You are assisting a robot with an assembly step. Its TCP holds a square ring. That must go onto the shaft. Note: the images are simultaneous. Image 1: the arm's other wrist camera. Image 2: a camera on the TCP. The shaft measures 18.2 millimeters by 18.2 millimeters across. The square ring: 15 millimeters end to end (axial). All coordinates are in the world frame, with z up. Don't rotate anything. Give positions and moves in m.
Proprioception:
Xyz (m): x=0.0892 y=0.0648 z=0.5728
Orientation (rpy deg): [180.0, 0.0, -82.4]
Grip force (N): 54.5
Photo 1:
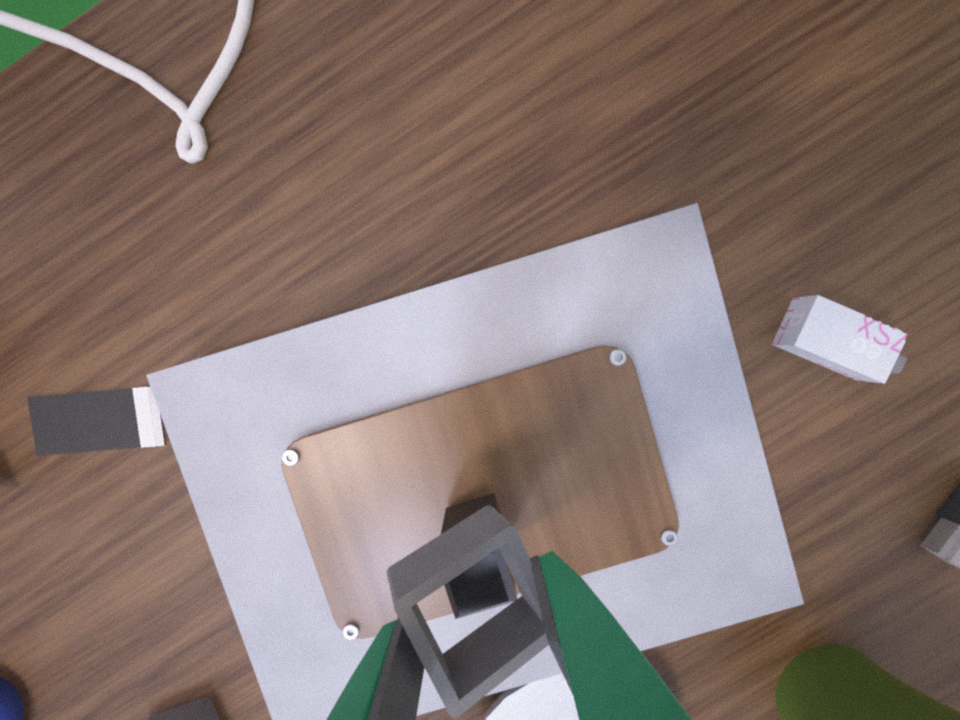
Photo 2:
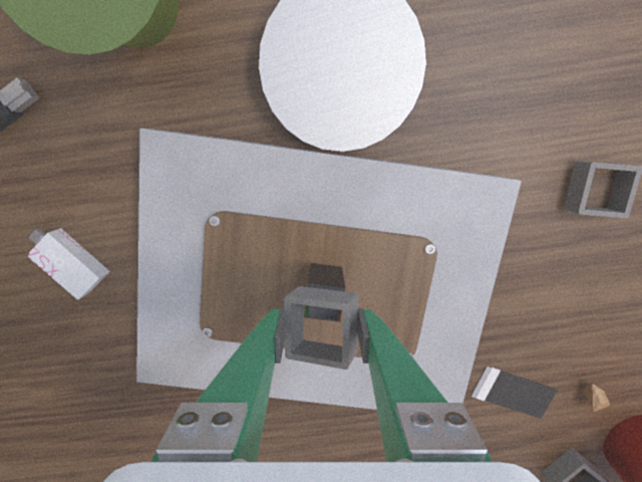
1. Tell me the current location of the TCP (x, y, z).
x=0.0892 y=0.0648 z=0.5728
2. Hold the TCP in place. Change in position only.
x=0.0000 y=0.0000 z=0.0000
